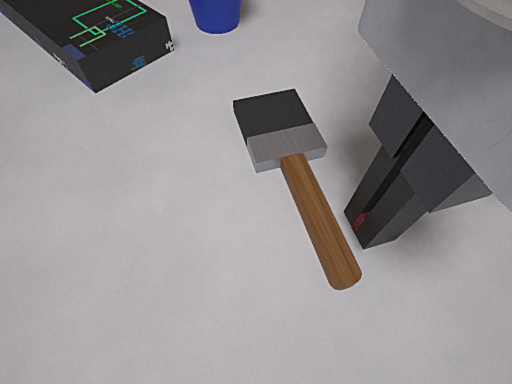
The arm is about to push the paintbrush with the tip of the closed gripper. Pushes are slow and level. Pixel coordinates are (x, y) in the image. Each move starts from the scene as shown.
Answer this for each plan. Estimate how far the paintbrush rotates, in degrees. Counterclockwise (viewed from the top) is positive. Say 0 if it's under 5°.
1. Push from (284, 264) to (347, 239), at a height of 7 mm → 18
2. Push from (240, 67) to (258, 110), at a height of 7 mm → 0
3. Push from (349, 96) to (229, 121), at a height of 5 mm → 41
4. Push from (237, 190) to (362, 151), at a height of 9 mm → 38
